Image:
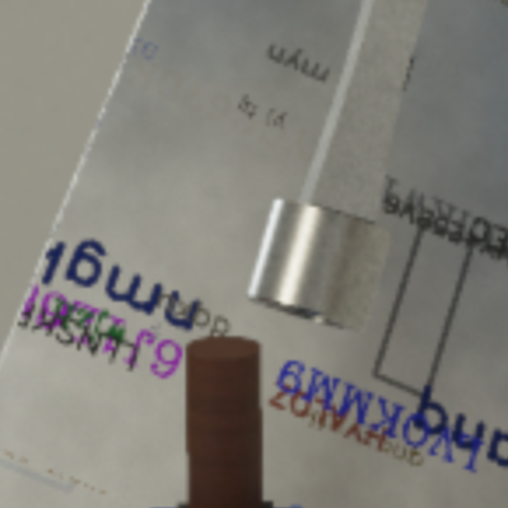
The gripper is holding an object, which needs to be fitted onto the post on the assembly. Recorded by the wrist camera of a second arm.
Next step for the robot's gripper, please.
Swing the object's back end 16.6 degrees left and 20.4 degrees to the near side, pivoting on its leading end. Move the object 7.4 mm left and 1.3 mm to the near side. Then slide it straight on.
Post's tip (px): [223, 347]
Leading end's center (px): [304, 315]
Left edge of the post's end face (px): [184, 347]
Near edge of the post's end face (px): [222, 359]
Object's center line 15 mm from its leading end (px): [349, 157]
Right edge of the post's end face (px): [261, 347]
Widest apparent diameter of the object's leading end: 124 px
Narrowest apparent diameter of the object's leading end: 7 px
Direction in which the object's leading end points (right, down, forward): [-0.28, 0.95, -0.14]
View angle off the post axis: 71.8 degrees
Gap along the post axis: 2.5 mm
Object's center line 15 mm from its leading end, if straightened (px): [304, 153]
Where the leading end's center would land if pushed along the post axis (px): [304, 342]
